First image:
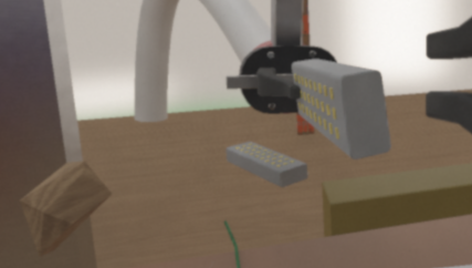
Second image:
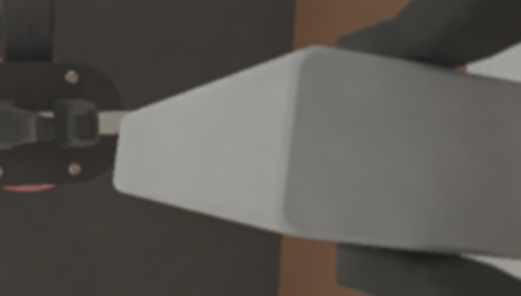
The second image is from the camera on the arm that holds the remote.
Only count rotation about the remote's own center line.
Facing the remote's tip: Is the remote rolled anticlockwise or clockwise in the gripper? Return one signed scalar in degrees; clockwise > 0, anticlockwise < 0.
-7

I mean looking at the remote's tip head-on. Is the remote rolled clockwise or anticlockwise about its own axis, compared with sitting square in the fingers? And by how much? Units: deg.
anticlockwise, 7°

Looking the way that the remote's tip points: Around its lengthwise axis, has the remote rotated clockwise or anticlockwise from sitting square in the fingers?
clockwise

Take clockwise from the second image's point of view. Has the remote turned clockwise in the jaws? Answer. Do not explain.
yes
